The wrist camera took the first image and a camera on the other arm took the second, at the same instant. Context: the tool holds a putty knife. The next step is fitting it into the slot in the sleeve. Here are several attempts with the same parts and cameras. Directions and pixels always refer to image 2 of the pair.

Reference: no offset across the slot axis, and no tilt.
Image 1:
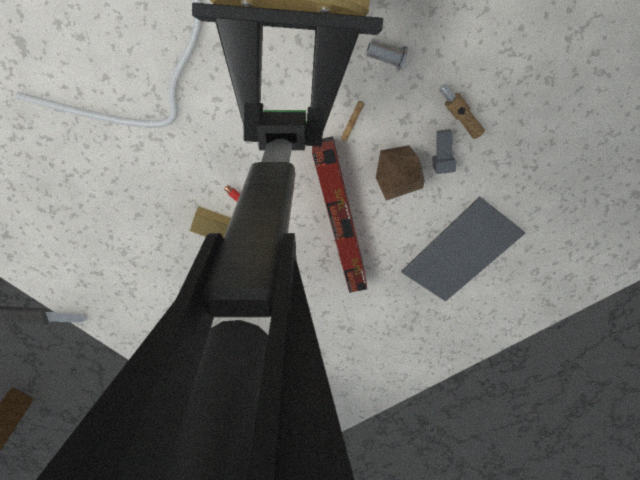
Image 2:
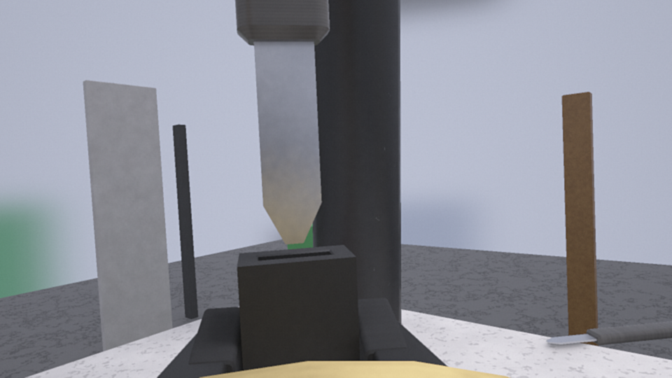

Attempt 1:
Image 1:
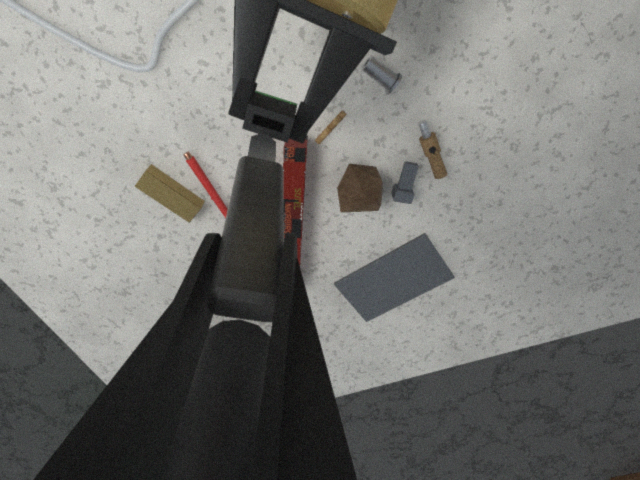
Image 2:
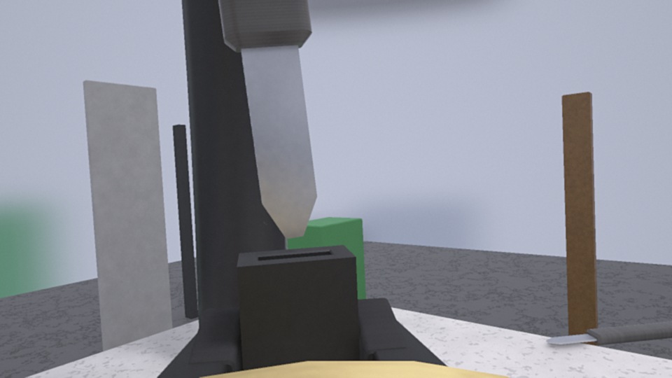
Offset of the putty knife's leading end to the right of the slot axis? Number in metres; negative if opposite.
0.0001
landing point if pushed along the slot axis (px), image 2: (295, 249)
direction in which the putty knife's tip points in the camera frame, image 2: [0.12, 0.99, 0.08]

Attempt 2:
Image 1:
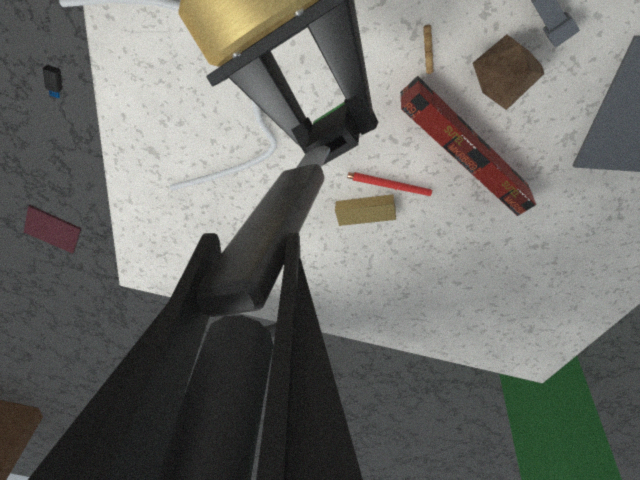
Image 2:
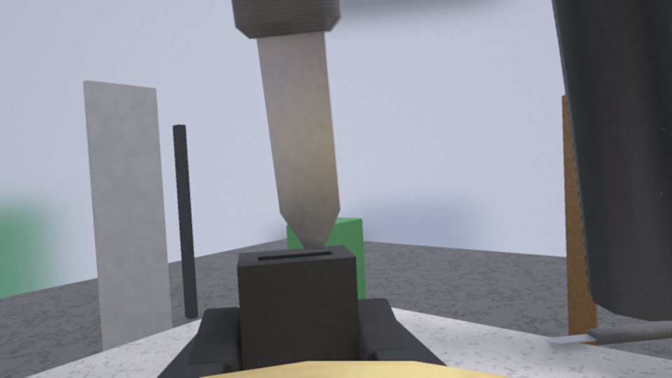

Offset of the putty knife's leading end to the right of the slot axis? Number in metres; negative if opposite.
0.0040
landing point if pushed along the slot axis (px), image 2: (315, 256)
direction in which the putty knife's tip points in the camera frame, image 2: [0.09, 0.95, 0.29]

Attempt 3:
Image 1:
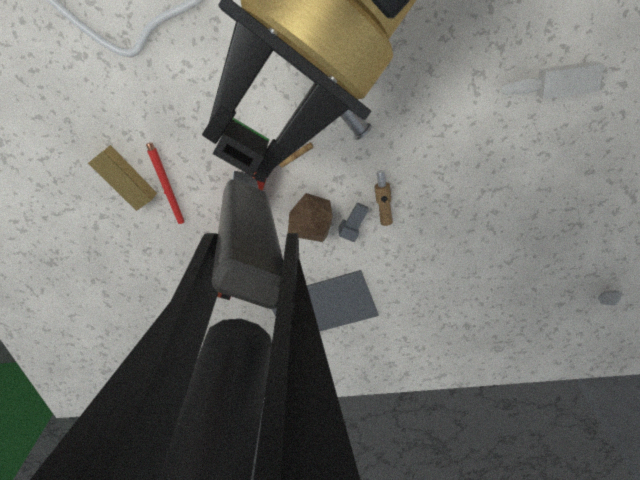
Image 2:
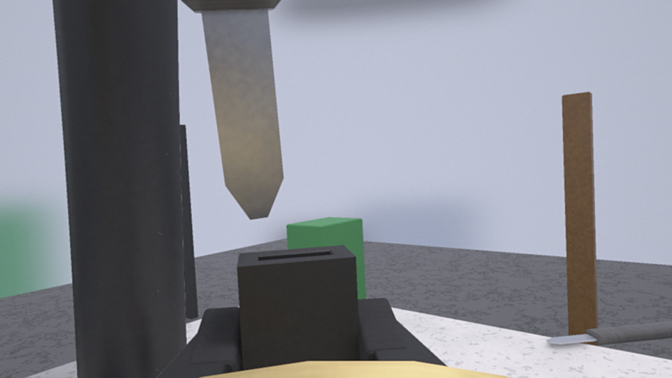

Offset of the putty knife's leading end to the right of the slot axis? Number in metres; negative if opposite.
-0.0069
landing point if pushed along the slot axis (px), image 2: (260, 254)
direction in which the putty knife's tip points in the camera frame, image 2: [0.05, 0.95, 0.31]

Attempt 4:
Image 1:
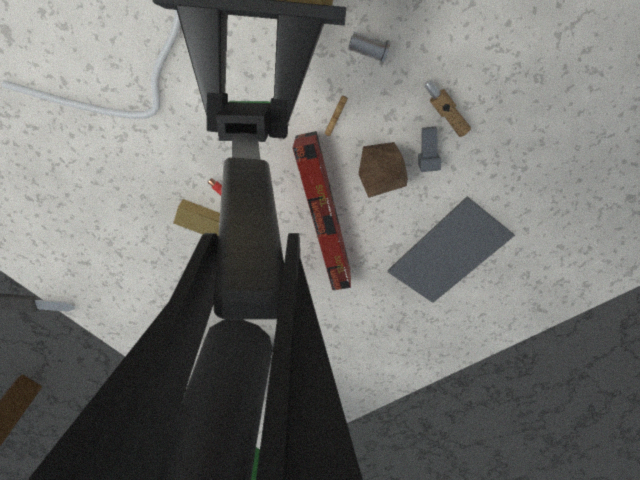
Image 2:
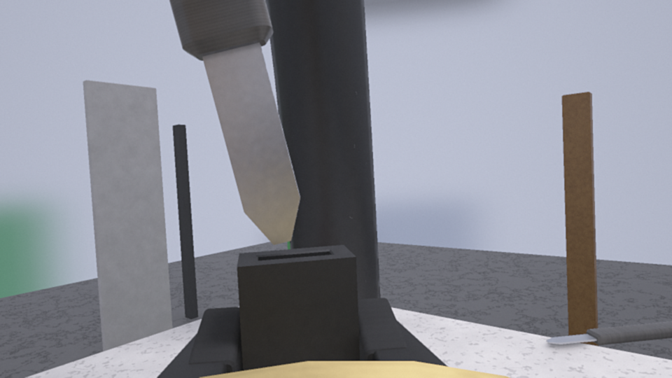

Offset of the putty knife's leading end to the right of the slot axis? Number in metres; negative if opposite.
-0.0024
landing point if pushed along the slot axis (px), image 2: (283, 254)
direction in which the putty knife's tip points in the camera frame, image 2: [0.24, 0.97, 0.07]
